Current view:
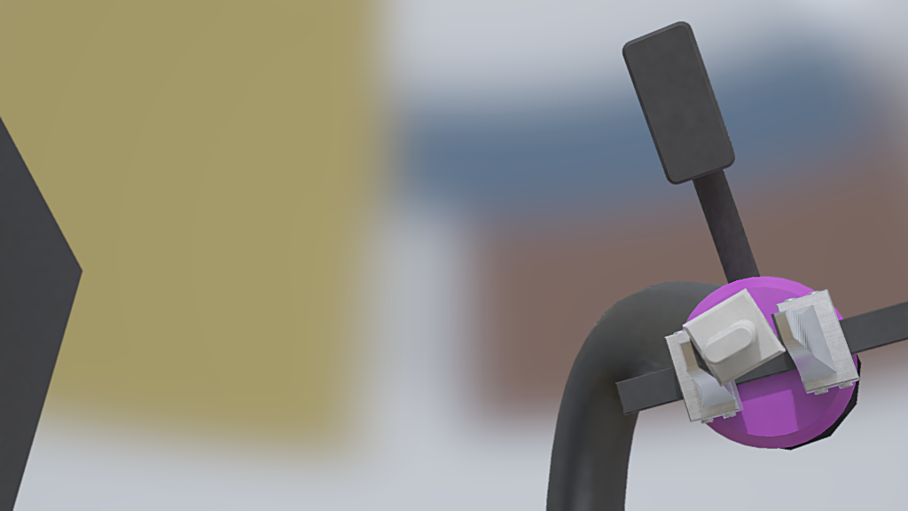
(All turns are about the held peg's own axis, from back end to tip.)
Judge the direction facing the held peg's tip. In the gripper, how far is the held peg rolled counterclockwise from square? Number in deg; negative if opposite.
13.8

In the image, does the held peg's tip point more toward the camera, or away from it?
toward

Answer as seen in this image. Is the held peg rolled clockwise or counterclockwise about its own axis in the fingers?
counterclockwise
